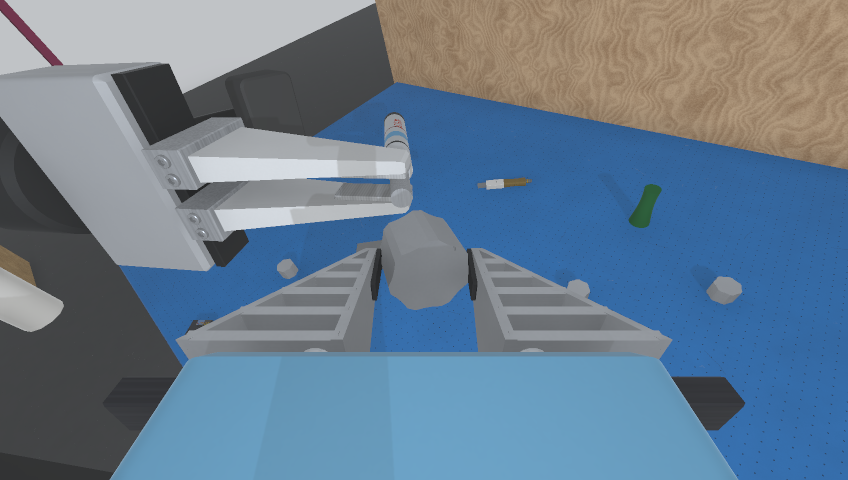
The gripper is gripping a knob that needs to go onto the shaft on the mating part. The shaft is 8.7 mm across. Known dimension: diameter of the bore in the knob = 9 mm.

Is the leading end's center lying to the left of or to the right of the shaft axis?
right

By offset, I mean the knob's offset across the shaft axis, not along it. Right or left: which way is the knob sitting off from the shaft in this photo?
right

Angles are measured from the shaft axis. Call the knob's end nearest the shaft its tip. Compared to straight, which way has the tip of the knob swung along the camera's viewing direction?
Away from the camera

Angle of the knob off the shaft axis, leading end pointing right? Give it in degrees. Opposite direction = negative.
-10

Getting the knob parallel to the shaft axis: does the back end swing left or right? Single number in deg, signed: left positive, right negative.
10
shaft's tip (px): (401, 198)
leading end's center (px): (415, 243)
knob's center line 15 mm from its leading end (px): (427, 270)
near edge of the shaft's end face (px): (400, 188)
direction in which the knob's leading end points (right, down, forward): [-0.27, -0.51, 0.81]
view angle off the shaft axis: 29 degrees
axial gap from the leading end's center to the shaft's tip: 31.0 mm
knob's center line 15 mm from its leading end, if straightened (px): (419, 274)
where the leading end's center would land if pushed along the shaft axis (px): (409, 197)
